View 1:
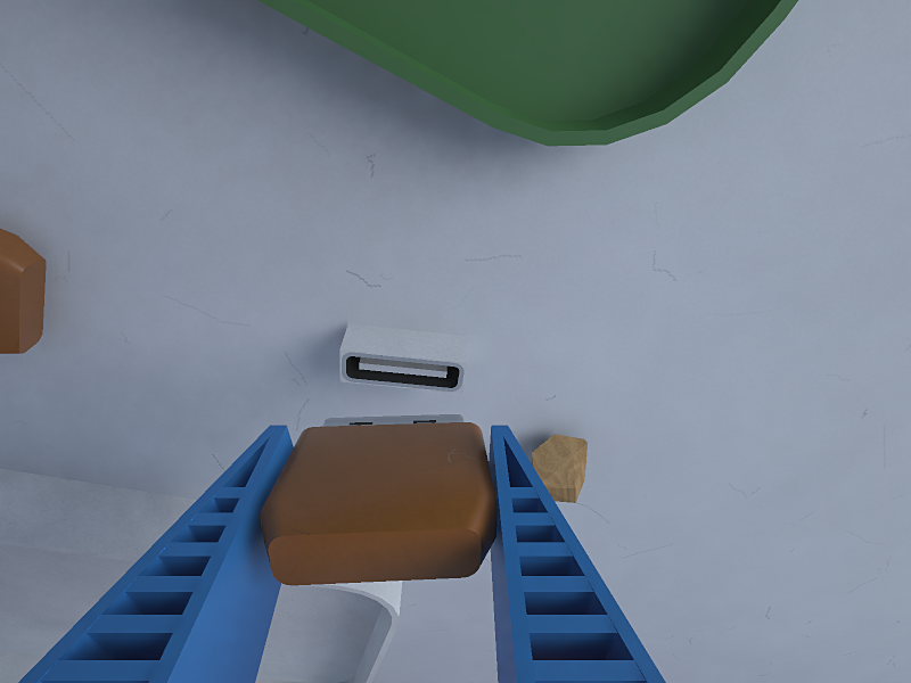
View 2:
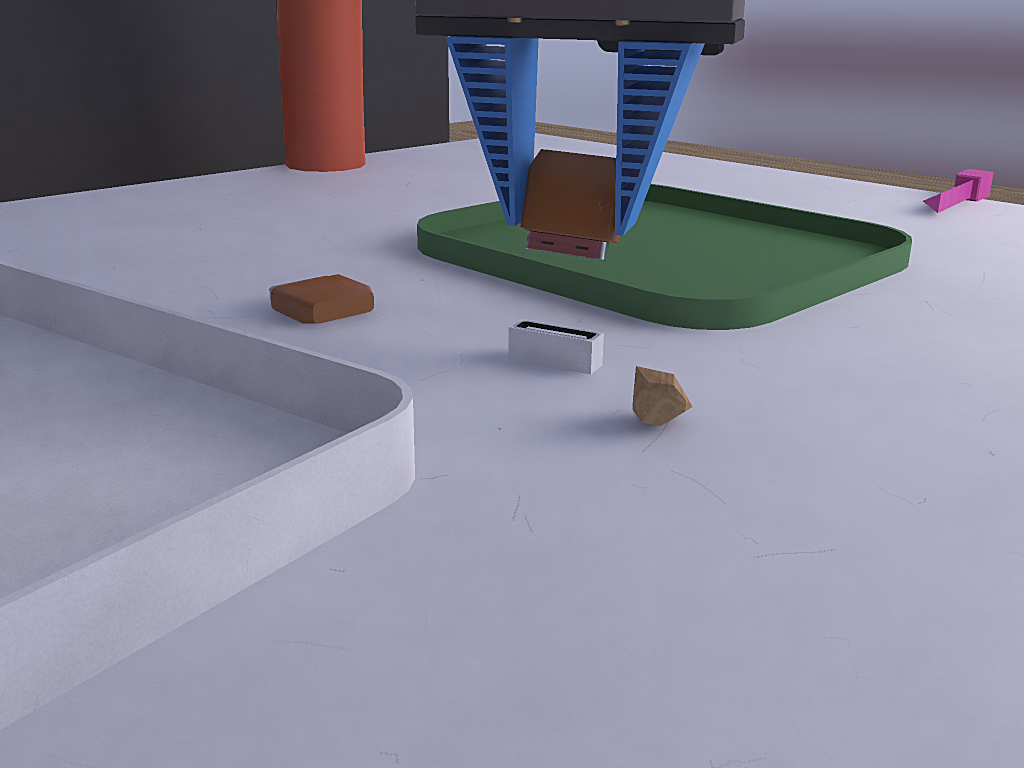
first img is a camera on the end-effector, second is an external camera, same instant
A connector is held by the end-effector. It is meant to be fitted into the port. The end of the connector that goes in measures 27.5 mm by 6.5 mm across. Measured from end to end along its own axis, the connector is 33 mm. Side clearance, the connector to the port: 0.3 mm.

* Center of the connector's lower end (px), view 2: (565, 254)
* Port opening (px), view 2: (555, 330)
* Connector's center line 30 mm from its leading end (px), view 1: (379, 538)
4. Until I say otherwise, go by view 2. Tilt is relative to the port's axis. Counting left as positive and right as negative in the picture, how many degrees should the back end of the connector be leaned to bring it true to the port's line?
7°
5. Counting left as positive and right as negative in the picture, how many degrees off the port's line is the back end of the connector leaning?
-7°
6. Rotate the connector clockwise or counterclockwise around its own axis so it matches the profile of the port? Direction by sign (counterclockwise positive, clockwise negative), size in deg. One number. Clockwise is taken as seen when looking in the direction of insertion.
-7
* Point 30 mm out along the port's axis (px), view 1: (389, 467)
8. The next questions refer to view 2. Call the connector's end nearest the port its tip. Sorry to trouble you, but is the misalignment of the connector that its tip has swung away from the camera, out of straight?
No
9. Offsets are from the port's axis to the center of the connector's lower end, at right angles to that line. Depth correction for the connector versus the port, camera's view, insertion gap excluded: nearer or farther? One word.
nearer
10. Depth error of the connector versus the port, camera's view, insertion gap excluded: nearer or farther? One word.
farther
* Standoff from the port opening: 25.2 mm
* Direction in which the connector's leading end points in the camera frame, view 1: [-0.05, -0.33, 0.94]
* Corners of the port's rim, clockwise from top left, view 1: (346, 355), (460, 367), (456, 388), (346, 377)
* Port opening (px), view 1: (402, 372)
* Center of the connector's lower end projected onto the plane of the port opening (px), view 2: (563, 325)
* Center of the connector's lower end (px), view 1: (394, 430)
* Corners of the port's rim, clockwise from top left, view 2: (514, 326), (523, 321), (597, 333), (589, 339)
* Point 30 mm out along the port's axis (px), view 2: (558, 244)
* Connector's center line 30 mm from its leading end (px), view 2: (579, 165)
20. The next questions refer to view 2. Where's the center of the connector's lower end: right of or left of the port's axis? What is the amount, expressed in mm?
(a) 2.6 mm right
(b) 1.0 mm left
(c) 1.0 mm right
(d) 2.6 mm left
a
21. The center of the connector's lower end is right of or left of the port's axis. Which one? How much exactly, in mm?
Right, 2.6 mm
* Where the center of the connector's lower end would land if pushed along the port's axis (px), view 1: (405, 354)
